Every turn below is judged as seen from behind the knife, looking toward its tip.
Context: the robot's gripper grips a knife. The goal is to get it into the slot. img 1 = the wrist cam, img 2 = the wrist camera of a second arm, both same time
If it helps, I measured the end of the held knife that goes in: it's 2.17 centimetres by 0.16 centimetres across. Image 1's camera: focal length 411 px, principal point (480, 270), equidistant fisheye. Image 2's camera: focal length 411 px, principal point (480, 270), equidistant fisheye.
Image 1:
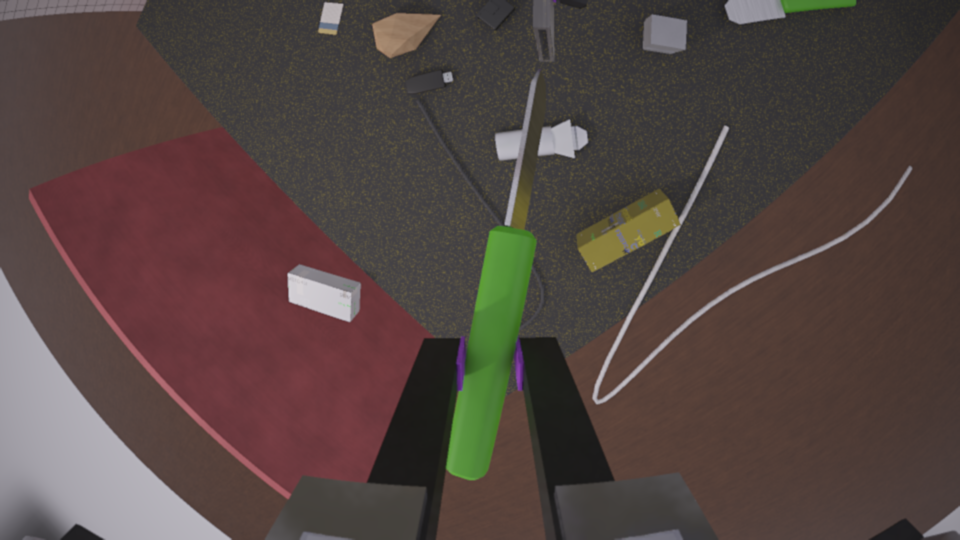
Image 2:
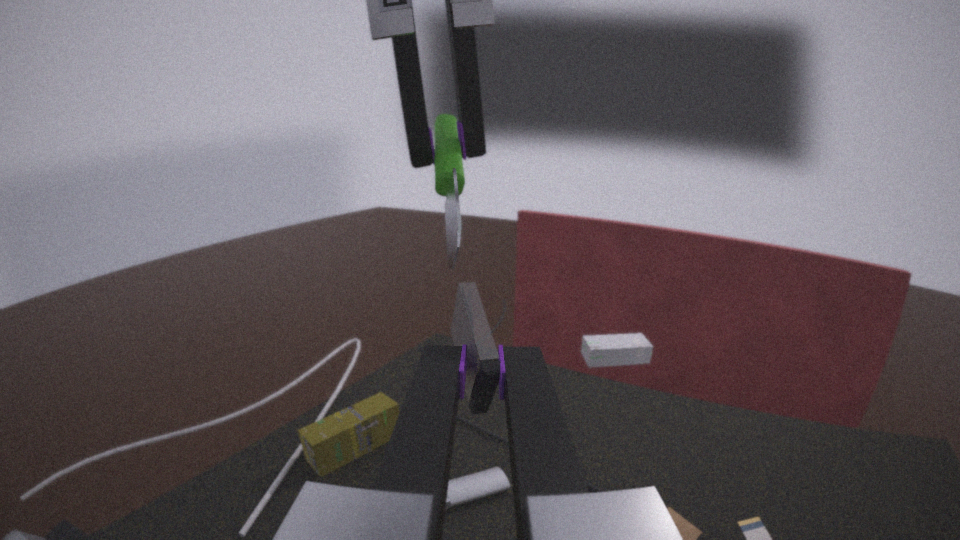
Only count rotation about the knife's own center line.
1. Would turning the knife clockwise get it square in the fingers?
Yes
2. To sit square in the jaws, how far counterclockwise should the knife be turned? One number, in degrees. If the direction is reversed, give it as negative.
-16
